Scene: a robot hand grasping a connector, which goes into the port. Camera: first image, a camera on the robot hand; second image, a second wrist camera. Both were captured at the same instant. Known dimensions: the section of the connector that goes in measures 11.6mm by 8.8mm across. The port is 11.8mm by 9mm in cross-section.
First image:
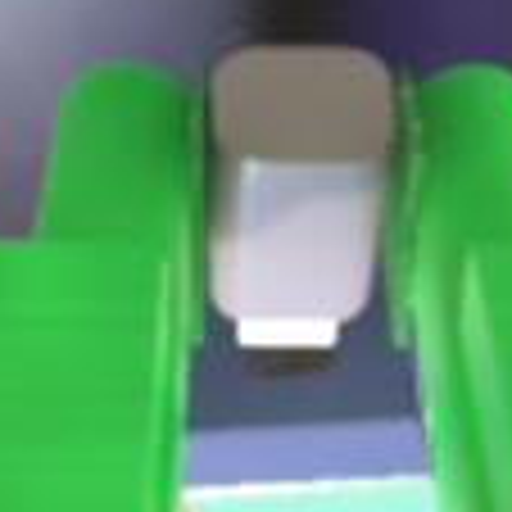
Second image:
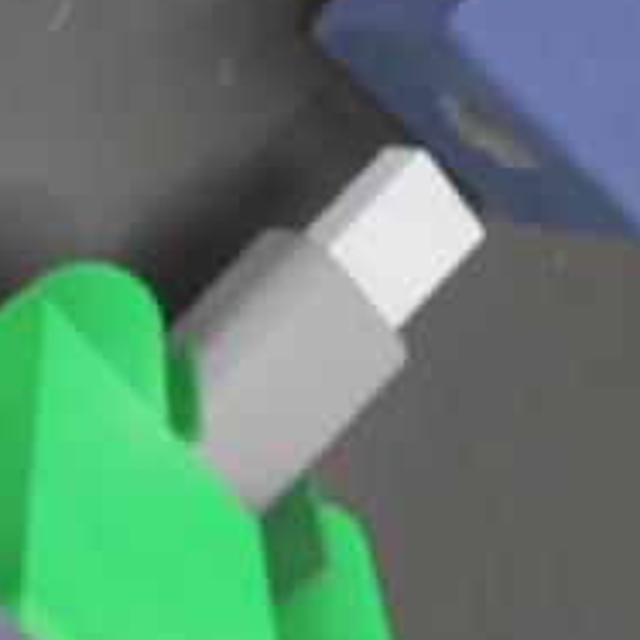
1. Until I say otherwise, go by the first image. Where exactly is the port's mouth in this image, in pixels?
[289, 351]
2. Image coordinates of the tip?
[285, 319]
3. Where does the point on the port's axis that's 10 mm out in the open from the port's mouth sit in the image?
[279, 322]
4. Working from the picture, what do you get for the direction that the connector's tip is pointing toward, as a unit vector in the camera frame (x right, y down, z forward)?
[-0.03, 0.51, 0.86]
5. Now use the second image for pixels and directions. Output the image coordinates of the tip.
[436, 189]
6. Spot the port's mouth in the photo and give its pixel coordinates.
[487, 132]
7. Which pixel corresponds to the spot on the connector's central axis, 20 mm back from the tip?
[306, 326]
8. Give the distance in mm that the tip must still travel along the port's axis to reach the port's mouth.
8 mm
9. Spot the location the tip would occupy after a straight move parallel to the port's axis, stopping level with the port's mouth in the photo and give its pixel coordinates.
[477, 129]
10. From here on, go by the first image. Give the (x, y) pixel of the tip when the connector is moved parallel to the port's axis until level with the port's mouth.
[293, 341]
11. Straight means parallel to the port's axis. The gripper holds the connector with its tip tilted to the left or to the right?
The tip is tilted to the left.
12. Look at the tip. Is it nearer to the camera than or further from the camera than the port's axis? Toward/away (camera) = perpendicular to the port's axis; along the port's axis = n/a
Further
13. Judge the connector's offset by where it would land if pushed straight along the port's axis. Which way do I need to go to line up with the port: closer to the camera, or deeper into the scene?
Closer to the camera.
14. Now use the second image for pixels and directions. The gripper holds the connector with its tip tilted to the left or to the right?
The tip is tilted to the right.
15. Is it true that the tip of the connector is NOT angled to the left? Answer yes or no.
yes
